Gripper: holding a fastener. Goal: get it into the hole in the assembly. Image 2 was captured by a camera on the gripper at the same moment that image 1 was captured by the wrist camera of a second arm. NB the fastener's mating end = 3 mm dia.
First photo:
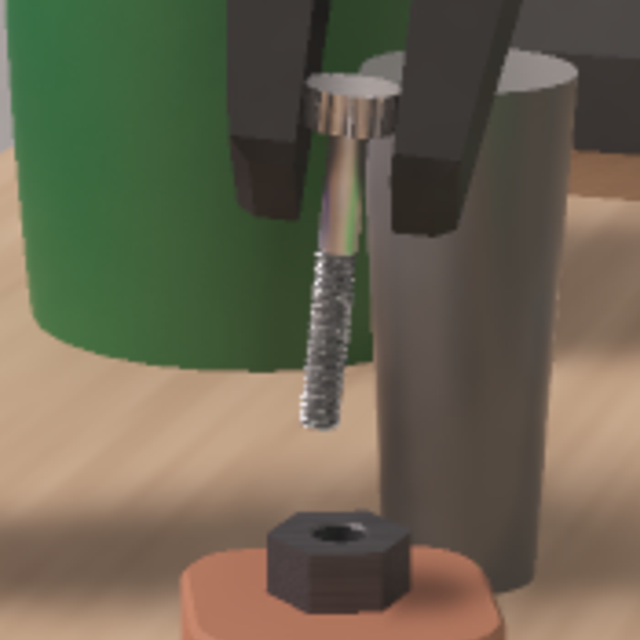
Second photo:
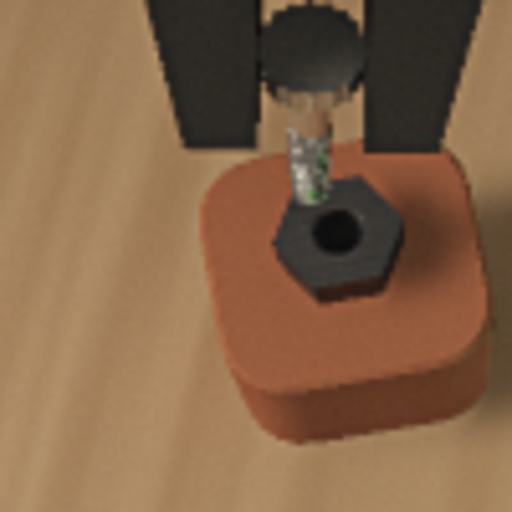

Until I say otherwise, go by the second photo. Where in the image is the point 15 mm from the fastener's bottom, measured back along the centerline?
[310, 112]
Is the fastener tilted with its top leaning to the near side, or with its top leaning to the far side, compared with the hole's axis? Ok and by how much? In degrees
1° to the near side
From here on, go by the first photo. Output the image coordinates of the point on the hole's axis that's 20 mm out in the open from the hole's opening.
[342, 271]
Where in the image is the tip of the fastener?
[319, 424]
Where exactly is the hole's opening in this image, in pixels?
[339, 532]
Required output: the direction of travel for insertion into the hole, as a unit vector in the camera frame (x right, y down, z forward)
[0.00, 0.97, 0.24]
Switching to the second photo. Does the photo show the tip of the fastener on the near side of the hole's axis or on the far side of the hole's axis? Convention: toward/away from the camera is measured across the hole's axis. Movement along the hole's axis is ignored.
Far side
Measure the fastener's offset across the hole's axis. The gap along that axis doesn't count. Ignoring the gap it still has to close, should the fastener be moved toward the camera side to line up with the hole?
Yes
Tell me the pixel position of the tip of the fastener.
[310, 187]
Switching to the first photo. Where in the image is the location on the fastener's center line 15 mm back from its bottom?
[339, 229]
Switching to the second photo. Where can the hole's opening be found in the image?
[337, 230]
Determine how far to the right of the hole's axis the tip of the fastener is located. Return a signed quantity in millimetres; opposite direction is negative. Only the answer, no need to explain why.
-1.4
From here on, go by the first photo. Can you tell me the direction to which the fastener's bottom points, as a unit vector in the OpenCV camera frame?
[-0.08, 0.96, 0.26]
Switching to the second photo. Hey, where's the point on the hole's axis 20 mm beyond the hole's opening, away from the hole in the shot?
[318, 135]
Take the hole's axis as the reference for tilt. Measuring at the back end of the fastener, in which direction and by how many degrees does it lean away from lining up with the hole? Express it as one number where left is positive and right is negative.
-5°
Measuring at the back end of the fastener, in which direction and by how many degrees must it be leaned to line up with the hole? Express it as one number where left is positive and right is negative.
+5°
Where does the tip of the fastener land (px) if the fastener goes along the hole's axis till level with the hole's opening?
[318, 223]
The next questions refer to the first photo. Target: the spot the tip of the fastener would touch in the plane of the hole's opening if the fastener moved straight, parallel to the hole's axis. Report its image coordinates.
[318, 528]
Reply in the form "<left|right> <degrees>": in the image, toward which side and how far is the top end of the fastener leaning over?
right 5
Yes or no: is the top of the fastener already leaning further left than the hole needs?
no
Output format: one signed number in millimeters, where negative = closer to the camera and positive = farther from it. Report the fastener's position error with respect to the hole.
0.8
